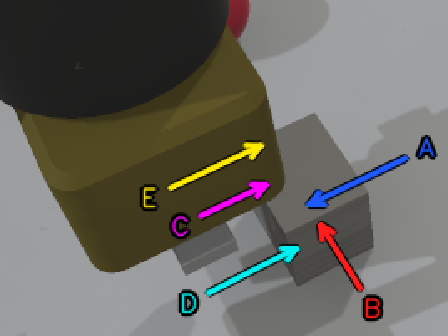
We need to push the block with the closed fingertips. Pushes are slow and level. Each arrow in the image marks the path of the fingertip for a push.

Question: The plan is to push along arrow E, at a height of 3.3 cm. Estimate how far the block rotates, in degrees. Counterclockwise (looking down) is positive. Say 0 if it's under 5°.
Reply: -23
